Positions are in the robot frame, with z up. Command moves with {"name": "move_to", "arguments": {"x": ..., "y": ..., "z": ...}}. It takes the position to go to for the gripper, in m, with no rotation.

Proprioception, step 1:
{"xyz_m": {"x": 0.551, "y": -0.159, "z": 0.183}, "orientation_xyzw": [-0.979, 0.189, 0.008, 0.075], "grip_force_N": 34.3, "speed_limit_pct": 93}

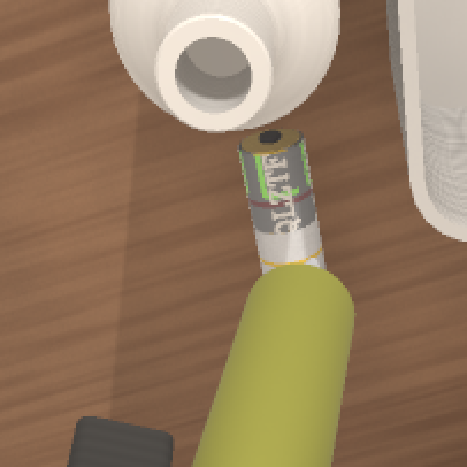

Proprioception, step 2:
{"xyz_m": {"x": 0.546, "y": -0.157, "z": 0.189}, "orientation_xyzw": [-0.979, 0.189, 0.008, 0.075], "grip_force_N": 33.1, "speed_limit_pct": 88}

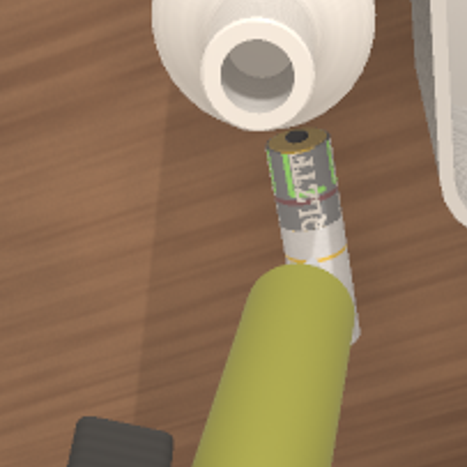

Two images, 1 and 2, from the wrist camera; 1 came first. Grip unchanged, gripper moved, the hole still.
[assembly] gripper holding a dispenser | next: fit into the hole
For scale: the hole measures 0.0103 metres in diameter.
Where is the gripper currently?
{"x": 0.546, "y": -0.157, "z": 0.189}

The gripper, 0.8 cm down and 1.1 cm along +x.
{"name": "move_to", "arguments": {"x": 0.557, "y": -0.157, "z": 0.181}}

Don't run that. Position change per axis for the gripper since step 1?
{"x": -0.005, "y": 0.002, "z": 0.006}
